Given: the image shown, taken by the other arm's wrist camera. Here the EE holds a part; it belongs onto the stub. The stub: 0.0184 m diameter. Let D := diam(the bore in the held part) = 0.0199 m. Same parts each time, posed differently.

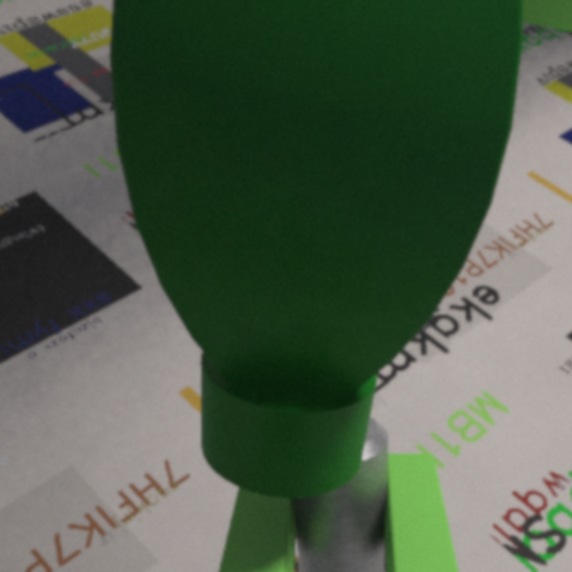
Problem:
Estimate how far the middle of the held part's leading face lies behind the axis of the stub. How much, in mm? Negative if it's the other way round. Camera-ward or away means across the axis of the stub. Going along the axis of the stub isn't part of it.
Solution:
-12.3
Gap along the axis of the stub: 3.5 mm

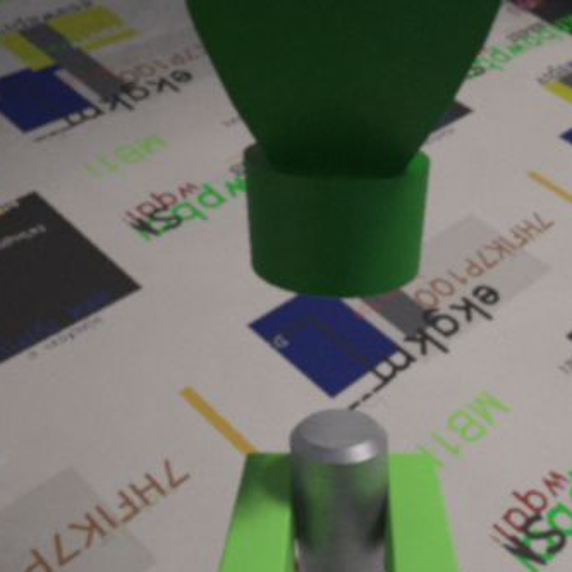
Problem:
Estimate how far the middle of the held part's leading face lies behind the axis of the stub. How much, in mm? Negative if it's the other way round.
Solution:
0.0
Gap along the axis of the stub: 28.8 mm

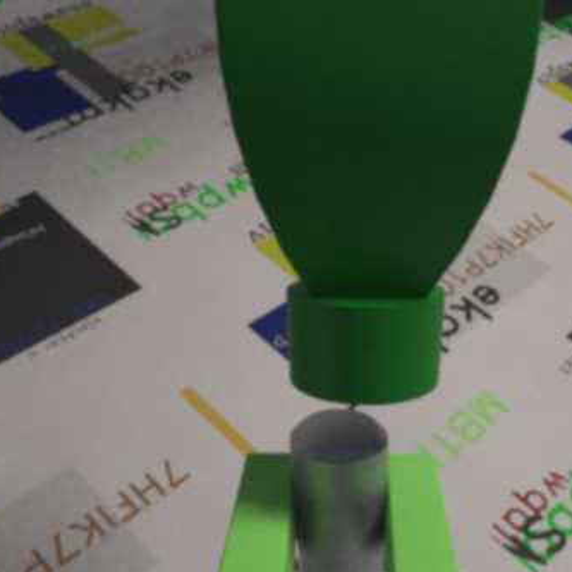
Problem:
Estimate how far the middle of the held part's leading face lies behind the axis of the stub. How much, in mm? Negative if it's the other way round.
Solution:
0.8
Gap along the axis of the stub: 9.2 mm

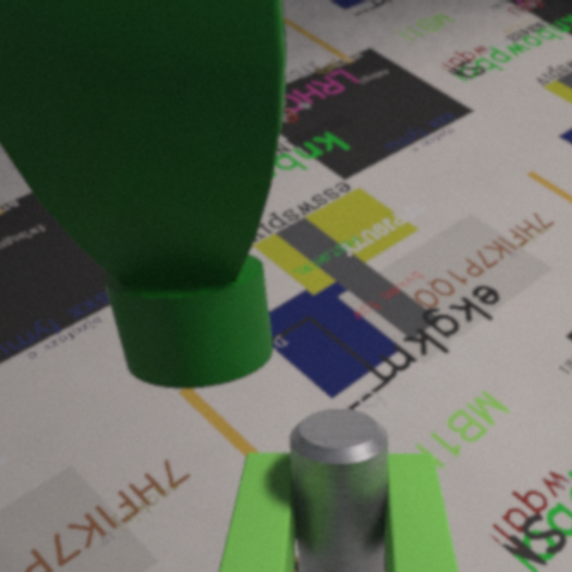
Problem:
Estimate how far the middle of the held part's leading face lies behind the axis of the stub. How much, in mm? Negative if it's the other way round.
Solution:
10.6
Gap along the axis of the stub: 10.6 mm

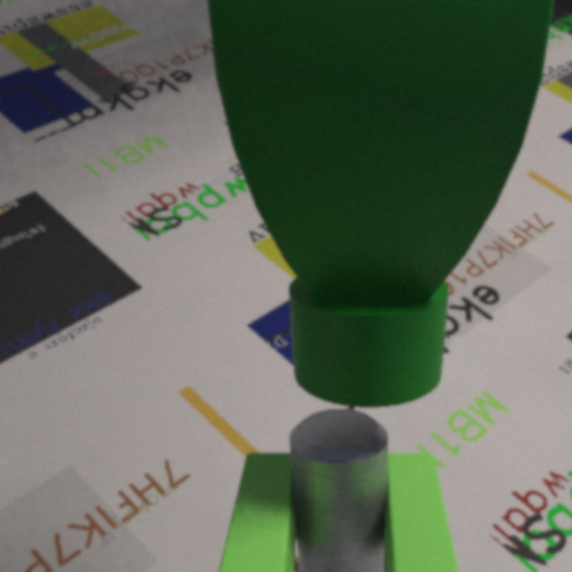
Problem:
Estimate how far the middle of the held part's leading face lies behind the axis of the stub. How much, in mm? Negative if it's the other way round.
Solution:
2.3
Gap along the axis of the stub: 9.6 mm

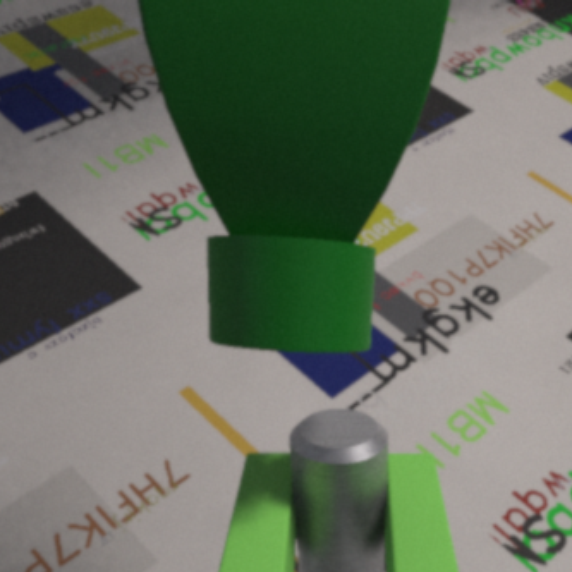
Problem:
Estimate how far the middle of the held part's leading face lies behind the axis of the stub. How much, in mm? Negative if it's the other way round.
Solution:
-2.3
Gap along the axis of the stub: 17.0 mm

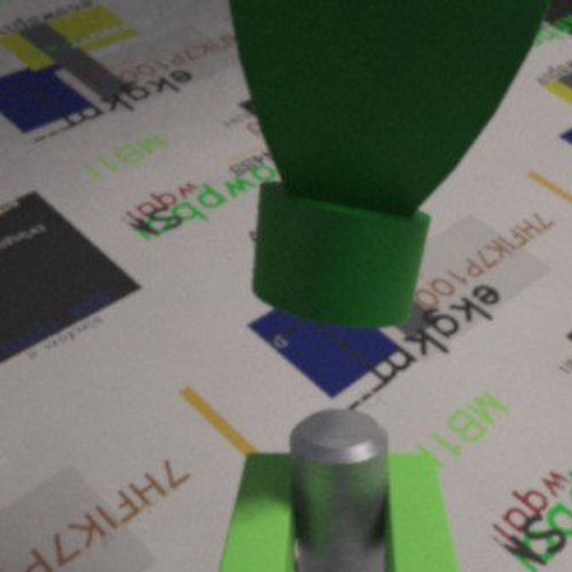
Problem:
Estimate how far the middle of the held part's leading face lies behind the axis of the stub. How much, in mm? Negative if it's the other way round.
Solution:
1.6
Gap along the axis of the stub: 22.6 mm

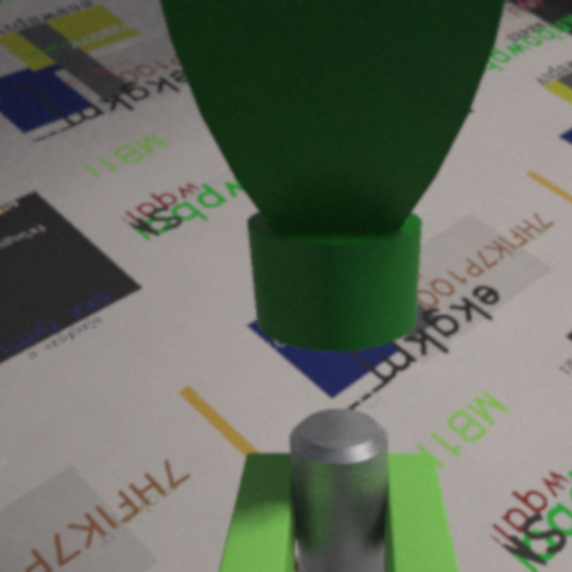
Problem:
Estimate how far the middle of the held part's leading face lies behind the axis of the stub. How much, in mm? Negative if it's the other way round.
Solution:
0.0
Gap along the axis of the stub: 20.1 mm
